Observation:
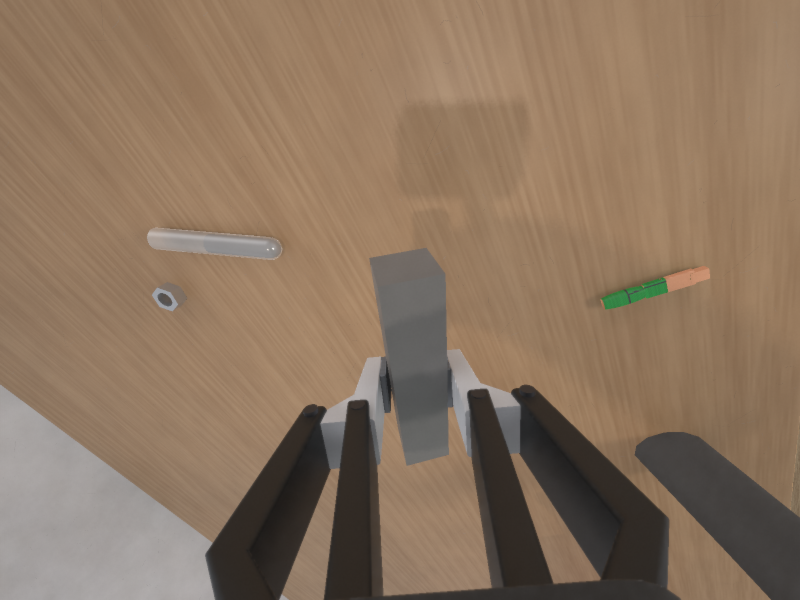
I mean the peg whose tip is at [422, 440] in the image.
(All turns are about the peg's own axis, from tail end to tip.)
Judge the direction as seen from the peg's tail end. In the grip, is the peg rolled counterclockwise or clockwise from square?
counterclockwise

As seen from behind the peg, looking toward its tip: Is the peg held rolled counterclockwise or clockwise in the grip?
counterclockwise

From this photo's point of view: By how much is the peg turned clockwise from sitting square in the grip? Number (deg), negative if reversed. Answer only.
-9.9

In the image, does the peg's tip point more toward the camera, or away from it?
away

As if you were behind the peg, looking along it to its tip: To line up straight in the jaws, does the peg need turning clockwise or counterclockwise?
clockwise
